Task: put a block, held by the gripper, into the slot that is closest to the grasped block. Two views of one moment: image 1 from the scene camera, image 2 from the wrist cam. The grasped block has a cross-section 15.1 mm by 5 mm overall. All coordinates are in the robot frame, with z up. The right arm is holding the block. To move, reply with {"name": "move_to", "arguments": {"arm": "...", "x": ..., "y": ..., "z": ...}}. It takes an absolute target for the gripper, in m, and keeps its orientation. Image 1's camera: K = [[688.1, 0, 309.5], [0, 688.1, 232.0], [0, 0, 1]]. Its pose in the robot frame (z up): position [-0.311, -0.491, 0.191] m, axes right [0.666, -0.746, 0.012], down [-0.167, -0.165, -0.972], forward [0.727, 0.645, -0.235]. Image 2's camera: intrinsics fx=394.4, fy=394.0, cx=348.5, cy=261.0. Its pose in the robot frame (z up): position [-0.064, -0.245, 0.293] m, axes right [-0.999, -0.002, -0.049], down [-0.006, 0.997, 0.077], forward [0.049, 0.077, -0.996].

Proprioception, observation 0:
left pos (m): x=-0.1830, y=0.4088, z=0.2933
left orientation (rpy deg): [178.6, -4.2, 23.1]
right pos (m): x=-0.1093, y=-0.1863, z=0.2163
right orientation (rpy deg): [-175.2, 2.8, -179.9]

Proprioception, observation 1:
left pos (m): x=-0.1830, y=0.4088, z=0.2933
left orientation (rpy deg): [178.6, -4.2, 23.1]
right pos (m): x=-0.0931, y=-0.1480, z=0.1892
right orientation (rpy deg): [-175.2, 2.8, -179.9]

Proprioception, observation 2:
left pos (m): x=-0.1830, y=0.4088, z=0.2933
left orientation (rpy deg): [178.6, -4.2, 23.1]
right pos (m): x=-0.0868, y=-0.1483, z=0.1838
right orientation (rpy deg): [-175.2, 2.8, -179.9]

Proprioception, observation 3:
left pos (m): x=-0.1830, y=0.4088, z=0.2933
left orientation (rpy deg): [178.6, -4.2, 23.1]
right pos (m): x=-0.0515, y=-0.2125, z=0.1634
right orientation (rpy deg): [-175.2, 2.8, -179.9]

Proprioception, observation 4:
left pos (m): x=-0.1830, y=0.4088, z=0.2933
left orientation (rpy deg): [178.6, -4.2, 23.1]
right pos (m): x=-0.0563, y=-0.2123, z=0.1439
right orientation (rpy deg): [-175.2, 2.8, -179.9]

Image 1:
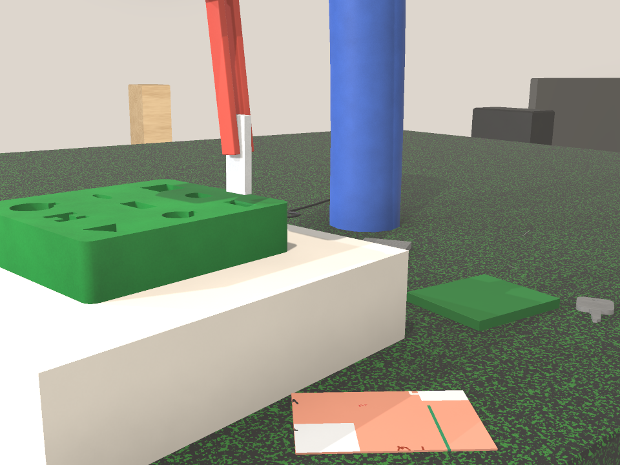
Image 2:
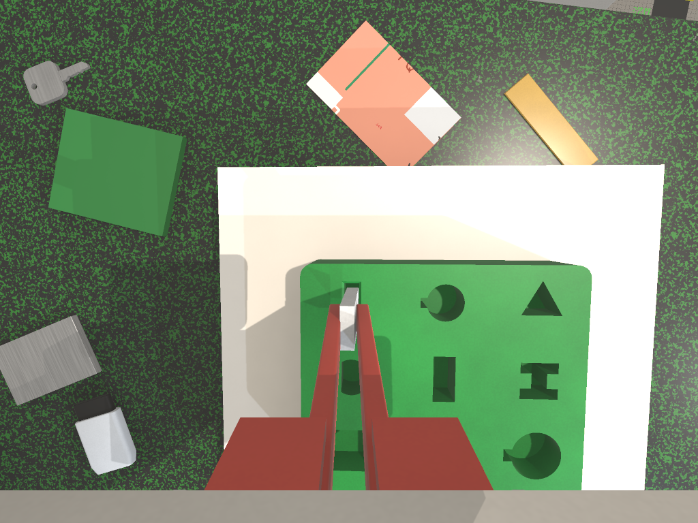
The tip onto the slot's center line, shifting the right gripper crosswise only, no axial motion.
{"name": "move_to", "arguments": {"arm": "right", "x": -0.0555, "y": -0.2123, "z": 0.1439}}
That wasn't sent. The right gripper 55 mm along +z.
{"name": "move_to", "arguments": {"arm": "right", "x": -0.0563, "y": -0.2123, "z": 0.1989}}
